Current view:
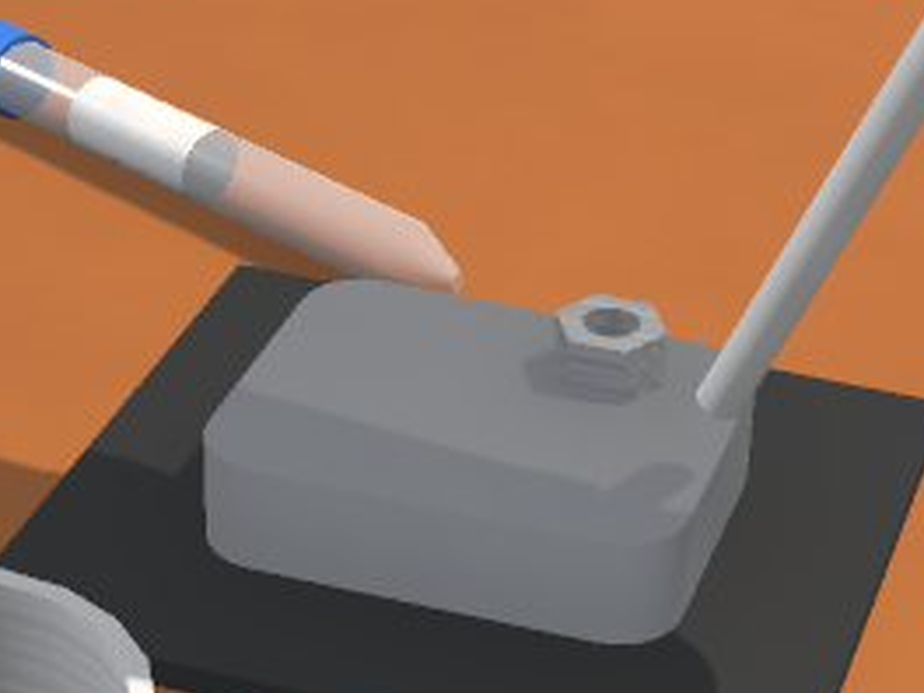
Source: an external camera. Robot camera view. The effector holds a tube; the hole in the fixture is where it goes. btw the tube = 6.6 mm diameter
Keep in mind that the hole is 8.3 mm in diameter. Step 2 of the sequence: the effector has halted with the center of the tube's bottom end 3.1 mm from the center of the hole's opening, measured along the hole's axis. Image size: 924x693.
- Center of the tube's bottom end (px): (718, 402)
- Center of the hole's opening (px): (611, 322)
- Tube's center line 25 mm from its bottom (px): (800, 271)
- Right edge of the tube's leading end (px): (741, 411)
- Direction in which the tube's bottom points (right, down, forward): [-0.43, 0.65, 0.62]
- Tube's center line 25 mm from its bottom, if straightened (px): (732, 239)
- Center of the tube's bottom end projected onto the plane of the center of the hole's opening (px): (717, 422)
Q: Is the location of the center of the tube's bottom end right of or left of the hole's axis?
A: Right
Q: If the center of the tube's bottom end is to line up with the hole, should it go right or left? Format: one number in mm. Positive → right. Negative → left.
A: -16
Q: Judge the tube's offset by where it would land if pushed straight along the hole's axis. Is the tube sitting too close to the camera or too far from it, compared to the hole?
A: Too close
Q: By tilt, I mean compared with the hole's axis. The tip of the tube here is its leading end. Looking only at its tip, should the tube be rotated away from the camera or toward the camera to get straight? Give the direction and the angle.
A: Toward the camera, 9°
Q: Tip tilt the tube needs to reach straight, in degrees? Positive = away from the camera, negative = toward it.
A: -9°
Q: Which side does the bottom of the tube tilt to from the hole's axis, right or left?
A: Left
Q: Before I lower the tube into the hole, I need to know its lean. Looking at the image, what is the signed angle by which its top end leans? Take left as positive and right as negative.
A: -21°
